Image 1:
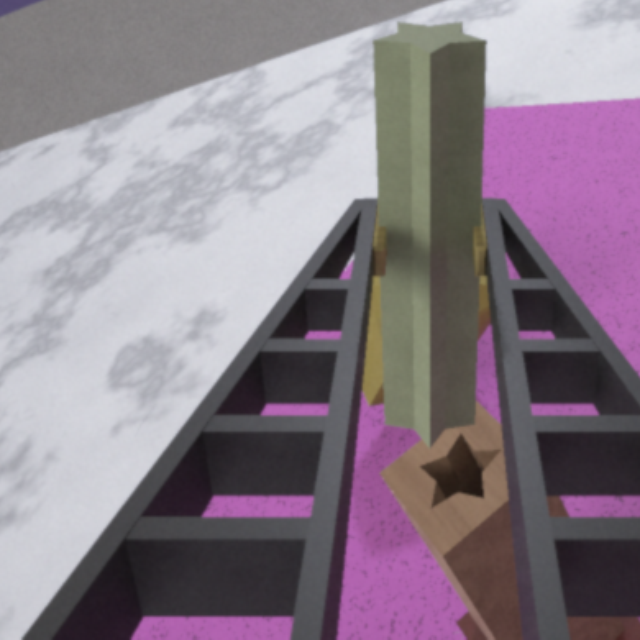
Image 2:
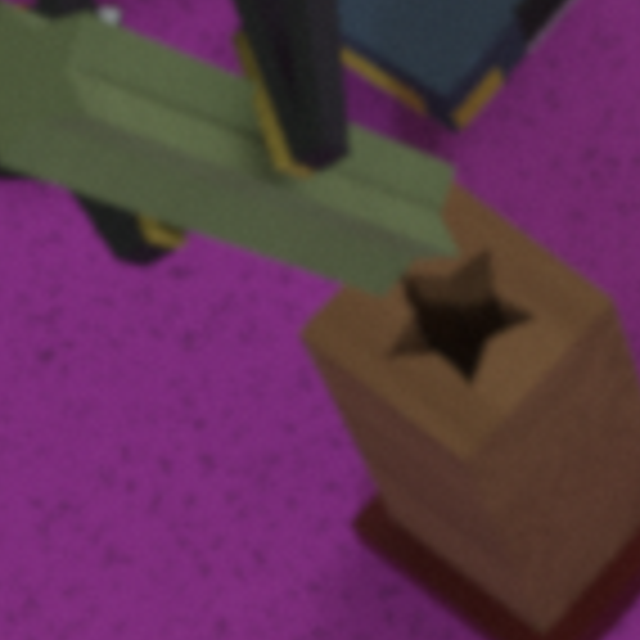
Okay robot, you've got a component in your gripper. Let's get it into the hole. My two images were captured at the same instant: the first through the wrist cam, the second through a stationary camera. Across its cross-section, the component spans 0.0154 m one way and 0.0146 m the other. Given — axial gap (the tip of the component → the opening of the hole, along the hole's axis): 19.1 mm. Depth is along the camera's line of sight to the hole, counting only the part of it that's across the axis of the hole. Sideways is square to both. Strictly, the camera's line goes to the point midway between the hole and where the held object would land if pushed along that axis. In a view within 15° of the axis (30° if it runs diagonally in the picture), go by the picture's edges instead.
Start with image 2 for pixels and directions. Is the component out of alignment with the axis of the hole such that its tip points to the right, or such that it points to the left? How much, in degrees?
right, 22°
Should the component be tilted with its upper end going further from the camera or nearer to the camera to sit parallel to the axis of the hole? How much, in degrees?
further, 4°
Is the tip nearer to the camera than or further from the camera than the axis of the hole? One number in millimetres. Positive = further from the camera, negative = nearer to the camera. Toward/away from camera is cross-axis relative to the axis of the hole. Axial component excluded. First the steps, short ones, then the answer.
Image 2: tip at [401, 222], hole at [456, 315]
Image 1: tip at [429, 414], hole at [459, 470]
Let g be the gap along the axis, d the offset away from image 2's camera, and s the offset to the right in image 2
s ≈ -1.4 mm
In image 2 it looks 11.2 mm out along the axis: 0.44 g + 0.9 d = 11.2
In image 1 it looks 10.4 mm out along the axis: 0.67 g - 0.7 d + 0.22 s = 10.4
Solving: g = 19.2 mm, d = 3.1 mm
Answer: +3.1
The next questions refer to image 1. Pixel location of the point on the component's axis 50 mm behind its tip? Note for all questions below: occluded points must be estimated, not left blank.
[429, 151]
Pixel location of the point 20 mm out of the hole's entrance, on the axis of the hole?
[419, 400]
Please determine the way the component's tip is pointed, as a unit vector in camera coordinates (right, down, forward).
[0.00, 0.90, 0.44]
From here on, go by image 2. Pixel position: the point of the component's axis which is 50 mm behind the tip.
[133, 118]
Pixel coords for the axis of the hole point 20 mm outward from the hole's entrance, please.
[423, 237]
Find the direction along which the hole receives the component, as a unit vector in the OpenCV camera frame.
[-0.02, 0.48, 0.88]
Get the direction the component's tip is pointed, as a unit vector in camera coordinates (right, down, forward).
[0.29, 0.25, 0.93]
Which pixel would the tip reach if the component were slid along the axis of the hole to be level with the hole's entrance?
[433, 296]
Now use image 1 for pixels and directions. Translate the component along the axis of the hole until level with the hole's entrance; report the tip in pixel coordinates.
[468, 481]
